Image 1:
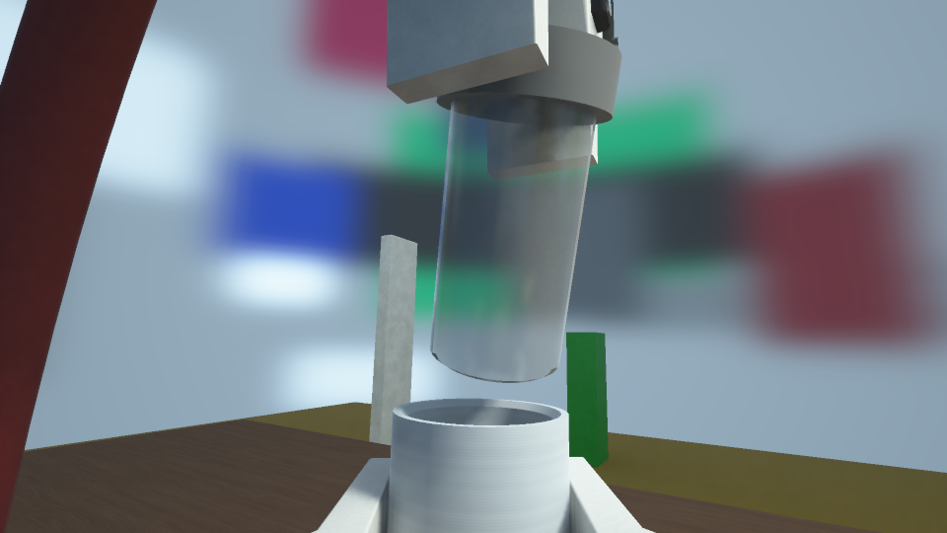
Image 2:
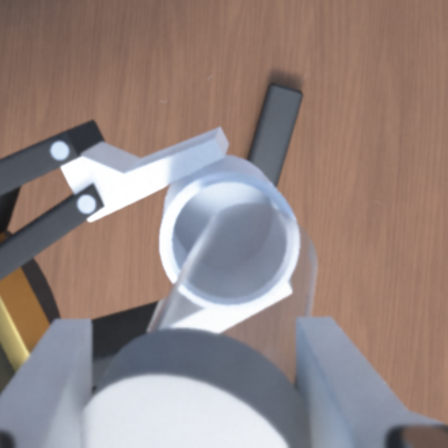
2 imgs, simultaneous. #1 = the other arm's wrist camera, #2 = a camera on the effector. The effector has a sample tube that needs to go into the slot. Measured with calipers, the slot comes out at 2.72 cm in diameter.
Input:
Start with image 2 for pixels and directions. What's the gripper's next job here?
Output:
Tilt the sample tube's rear end 20 degrees right and 7 degrees toward the camera, pivoting on its tip. Shift the sample tube 4.5 mm left and 2.2 mm toward the camera. Then slide it straight in.
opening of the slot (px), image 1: (480, 409)
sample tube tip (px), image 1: (494, 355)
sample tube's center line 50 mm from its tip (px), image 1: (525, 93)
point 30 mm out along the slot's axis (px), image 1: (483, 253)
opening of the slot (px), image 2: (229, 241)
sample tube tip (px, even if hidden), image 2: (256, 256)
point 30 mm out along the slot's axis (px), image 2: (243, 287)
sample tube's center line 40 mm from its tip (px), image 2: (213, 389)
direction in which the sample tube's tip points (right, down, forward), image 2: [0.26, -0.24, 0.93]
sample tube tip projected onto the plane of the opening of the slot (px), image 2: (251, 243)
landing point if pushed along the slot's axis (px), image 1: (493, 406)
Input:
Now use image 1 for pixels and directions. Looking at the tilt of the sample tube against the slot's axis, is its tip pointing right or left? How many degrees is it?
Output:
left, 5 degrees
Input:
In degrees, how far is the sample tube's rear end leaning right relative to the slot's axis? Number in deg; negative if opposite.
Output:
5
